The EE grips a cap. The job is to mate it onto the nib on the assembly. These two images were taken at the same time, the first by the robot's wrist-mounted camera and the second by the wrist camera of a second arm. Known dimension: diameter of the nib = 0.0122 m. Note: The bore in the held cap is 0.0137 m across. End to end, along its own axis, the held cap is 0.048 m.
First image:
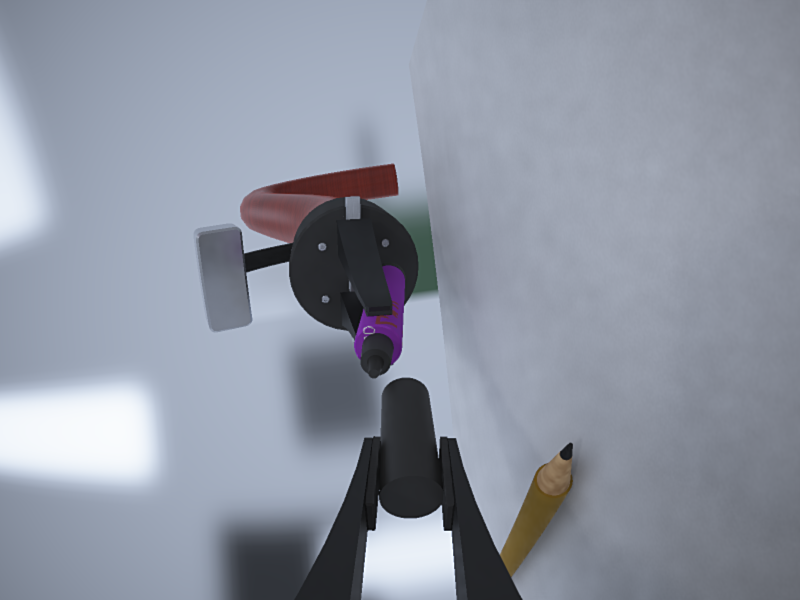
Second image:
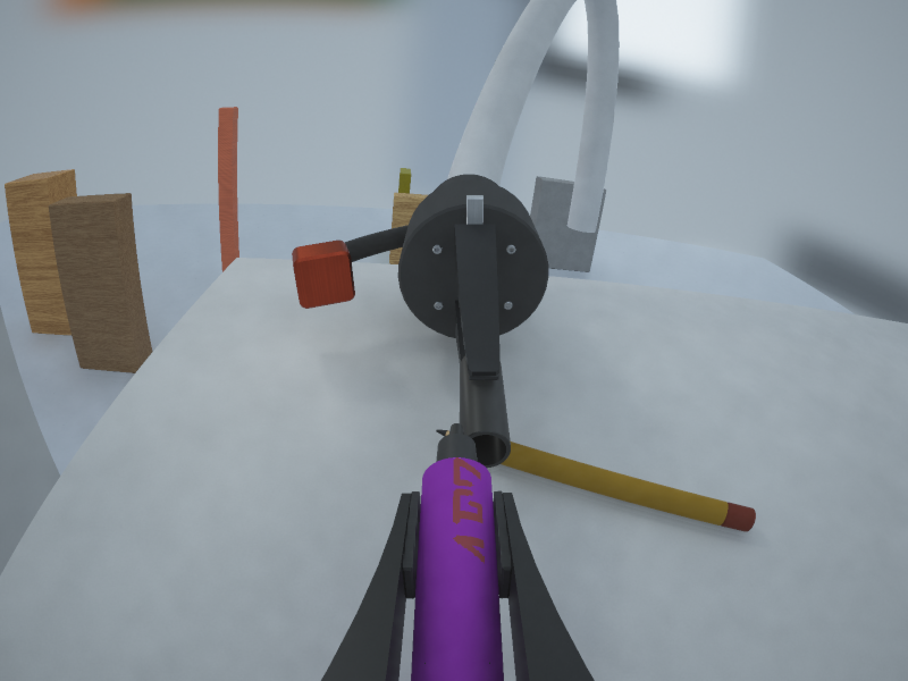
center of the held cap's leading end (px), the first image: (405, 397)
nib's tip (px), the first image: (373, 373)
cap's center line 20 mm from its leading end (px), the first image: (407, 432)
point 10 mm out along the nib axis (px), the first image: (371, 389)
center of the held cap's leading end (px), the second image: (485, 450)
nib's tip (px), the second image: (456, 427)
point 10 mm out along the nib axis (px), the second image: (456, 406)
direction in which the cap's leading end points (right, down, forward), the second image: [-0.01, 0.50, -0.86]
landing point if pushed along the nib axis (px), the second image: (485, 451)
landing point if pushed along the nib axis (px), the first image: (405, 396)

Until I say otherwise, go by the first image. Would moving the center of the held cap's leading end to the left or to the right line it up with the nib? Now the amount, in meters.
0.0116 m left

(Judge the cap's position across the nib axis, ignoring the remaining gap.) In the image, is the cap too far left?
No

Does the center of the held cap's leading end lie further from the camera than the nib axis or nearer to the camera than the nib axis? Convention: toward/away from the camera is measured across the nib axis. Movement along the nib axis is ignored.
further

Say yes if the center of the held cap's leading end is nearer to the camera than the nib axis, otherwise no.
no

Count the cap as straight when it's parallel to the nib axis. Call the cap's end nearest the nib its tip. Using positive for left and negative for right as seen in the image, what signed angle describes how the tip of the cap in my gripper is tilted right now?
3°
